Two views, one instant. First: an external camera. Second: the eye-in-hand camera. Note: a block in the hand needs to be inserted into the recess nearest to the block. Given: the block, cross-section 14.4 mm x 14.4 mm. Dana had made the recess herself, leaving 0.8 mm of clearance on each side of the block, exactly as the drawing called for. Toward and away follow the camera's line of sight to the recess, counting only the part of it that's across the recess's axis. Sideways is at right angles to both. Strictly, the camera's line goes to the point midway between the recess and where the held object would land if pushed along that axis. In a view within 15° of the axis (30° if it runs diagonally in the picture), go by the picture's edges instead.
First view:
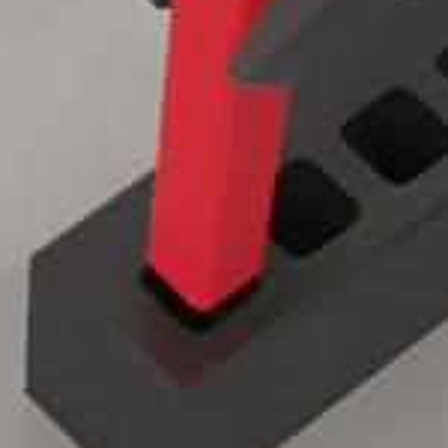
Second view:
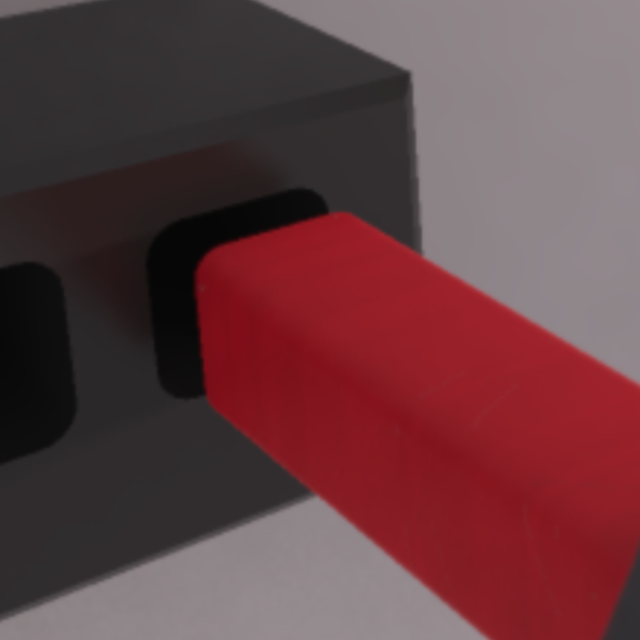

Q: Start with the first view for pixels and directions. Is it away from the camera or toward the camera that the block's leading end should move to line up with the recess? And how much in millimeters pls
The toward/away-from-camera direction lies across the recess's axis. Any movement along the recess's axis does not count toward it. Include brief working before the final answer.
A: The first view: tip at [204, 262], recess at [200, 281]
The second view: tip at [283, 309], recess at [245, 292]
Let g be the gap along the axis, d the offset away from the first view's camera, and s the offset to the right in the first view
s ≈ 0.2 mm
In the first view it looks 3.0 mm out along the axis: 0.56 g + 0.83 d = 3.0
In the second view it looks -0.7 mm across the axis (down is positive): 1.0 d + 0.01 s = -0.7
Solving: g = 6.4 mm, d = -0.7 mm
So: away, 0.7 mm
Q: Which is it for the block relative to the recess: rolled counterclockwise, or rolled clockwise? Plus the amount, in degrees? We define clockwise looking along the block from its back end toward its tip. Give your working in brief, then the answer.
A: Across its tip, its midline runs from [176, 235] to [232, 290]
Matched to the recess, that would run from [176, 235] to [232, 290]
So it's rolled about 0°
So: 0 degrees
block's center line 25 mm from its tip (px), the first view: [215, 170]
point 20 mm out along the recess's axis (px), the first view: [209, 209]
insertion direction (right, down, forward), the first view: [-0.03, 0.40, 0.92]
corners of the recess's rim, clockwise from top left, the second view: [141, 229], [326, 179], [339, 349], [160, 410]
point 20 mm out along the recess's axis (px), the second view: [361, 377]
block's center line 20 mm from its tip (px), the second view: [410, 398]
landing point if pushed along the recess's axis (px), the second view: [249, 284]
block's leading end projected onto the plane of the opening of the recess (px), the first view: [201, 285]
